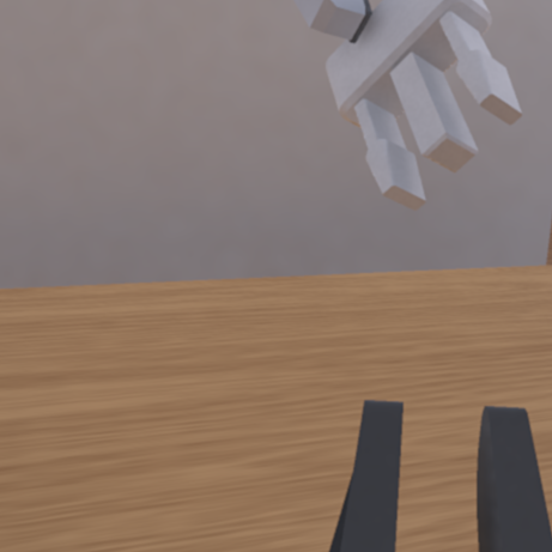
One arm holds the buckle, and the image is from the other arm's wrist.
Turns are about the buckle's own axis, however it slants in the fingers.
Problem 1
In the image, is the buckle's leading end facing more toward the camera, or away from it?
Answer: toward
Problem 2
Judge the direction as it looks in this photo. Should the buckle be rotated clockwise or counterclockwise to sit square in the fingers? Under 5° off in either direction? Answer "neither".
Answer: counterclockwise
